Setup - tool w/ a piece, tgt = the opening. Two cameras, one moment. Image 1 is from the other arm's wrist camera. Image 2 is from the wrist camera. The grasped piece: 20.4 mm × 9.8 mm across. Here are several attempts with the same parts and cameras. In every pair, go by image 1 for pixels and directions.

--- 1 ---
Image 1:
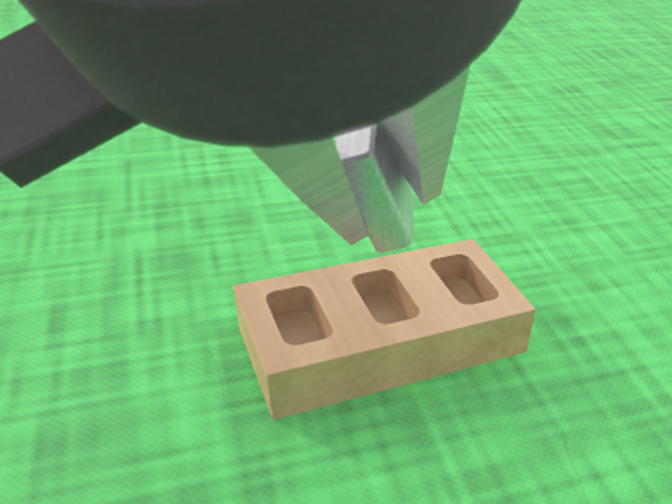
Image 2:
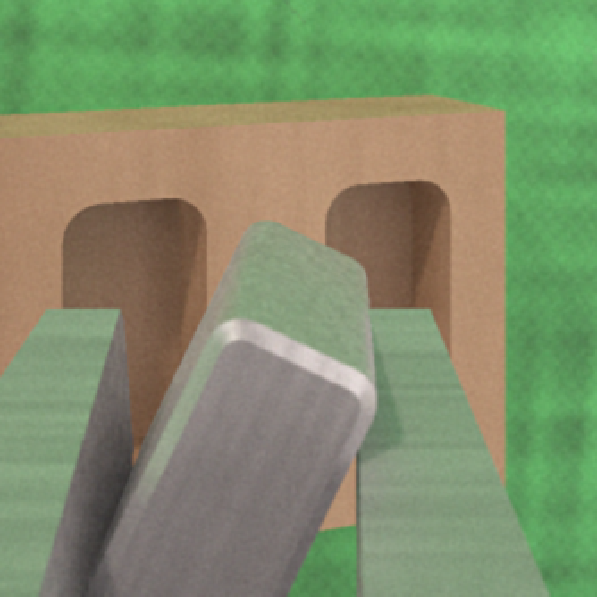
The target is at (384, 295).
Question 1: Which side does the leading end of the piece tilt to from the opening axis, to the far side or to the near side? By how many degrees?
Far side, 9°
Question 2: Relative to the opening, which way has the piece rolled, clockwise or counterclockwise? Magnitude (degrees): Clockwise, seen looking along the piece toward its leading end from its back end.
Clockwise, 26°
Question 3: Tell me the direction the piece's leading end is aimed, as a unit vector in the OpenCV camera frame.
[0.30, 0.60, 0.74]

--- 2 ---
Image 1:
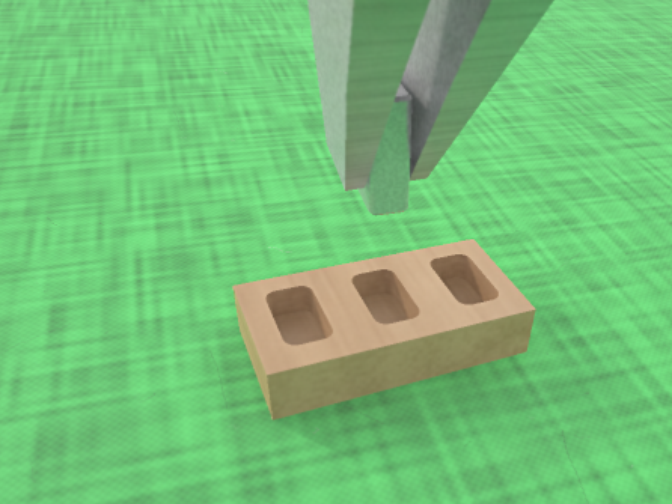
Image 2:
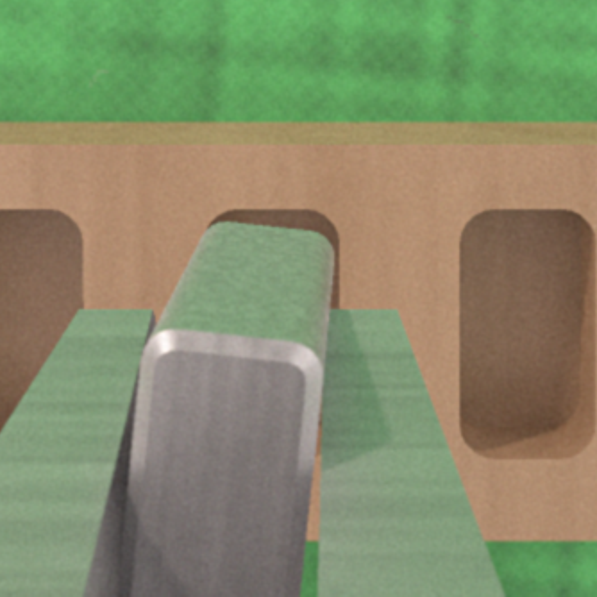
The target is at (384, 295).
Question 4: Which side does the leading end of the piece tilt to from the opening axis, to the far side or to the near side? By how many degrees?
Far side, 1°
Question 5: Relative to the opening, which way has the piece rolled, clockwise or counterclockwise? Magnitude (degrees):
Clockwise, 6°
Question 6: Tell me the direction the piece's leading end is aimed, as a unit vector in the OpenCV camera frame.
[-0.05, 0.73, 0.68]

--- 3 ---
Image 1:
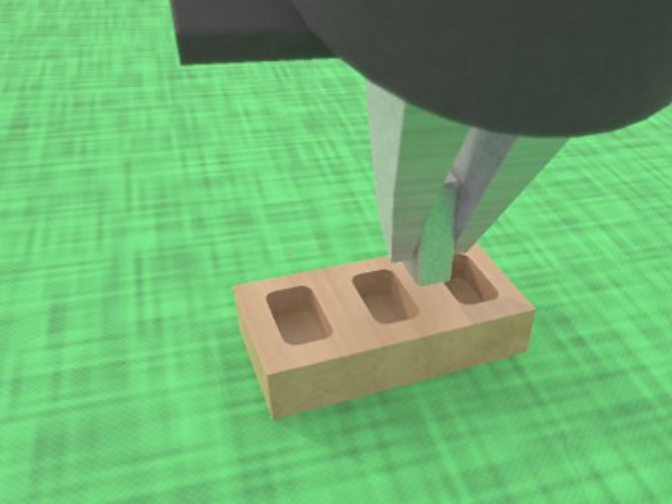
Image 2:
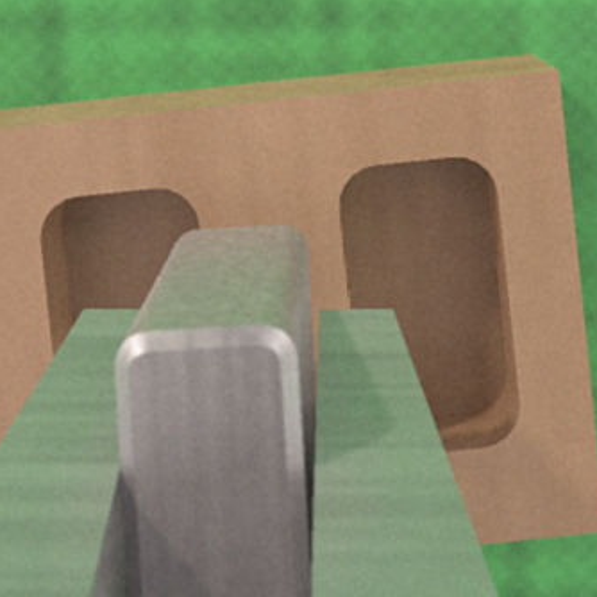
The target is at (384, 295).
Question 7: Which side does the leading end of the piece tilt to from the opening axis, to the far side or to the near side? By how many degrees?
0°
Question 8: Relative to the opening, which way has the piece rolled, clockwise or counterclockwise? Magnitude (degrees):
Clockwise, 3°
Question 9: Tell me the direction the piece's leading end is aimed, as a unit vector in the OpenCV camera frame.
[-0.06, 0.75, 0.66]
